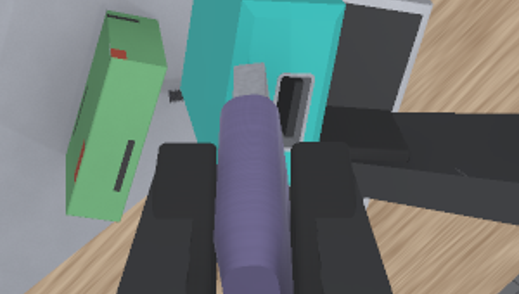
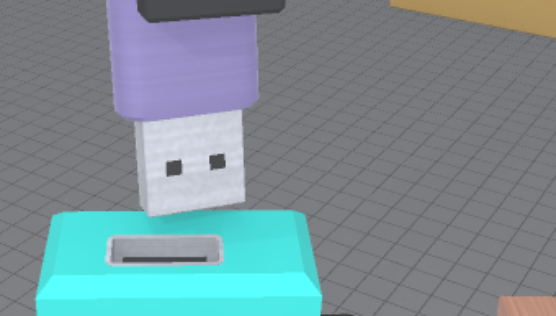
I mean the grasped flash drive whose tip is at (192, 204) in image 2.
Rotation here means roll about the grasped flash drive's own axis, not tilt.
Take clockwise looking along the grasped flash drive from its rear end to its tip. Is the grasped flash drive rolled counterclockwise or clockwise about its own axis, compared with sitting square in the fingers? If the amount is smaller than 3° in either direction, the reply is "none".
Counterclockwise

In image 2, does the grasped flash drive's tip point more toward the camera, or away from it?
Away

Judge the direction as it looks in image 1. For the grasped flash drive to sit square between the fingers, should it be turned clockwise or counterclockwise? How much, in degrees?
Clockwise, 7°
